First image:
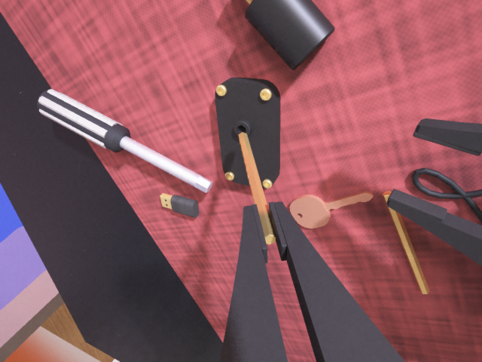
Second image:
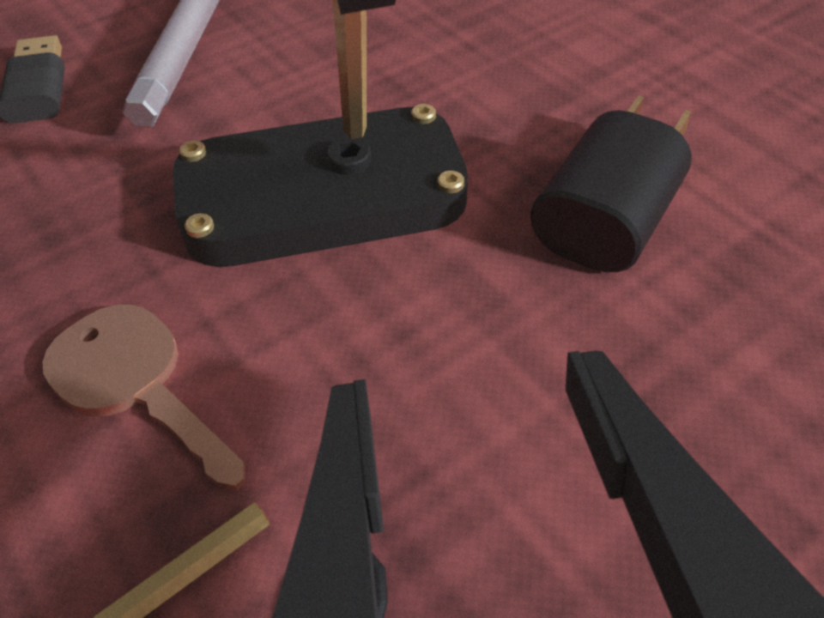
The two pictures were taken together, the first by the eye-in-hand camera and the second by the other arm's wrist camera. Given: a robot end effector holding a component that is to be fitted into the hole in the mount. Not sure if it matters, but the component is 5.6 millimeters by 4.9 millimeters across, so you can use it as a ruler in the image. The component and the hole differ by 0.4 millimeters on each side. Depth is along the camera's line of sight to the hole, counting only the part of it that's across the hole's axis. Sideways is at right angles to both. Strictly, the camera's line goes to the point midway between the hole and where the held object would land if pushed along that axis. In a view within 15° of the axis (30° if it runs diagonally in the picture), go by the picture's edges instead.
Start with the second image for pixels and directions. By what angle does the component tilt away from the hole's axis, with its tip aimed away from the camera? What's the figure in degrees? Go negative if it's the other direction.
32
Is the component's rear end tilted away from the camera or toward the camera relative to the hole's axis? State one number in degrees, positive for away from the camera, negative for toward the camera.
-32
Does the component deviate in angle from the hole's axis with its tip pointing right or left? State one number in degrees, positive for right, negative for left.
-1
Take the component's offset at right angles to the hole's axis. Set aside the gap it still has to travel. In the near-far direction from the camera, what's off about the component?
It's too near the camera.
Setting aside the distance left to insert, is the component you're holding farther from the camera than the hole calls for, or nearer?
Nearer
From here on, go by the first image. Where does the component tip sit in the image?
(242, 136)
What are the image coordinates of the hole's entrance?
(241, 129)
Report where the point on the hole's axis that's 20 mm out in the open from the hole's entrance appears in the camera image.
(226, 144)
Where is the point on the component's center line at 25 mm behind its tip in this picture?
(248, 159)
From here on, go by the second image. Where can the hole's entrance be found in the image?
(348, 149)
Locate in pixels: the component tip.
(354, 128)
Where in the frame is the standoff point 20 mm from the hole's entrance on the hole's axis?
(341, 80)
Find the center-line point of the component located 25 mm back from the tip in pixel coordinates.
(352, 83)
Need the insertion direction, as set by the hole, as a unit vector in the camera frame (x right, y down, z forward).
[0.02, 0.64, 0.76]
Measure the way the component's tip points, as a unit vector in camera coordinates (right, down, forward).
[-0.05, 0.15, 0.99]
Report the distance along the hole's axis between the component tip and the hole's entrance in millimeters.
10.2 mm
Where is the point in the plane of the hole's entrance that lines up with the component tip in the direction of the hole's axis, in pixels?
(358, 162)
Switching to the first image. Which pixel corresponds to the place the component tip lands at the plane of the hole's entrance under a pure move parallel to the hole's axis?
(249, 128)
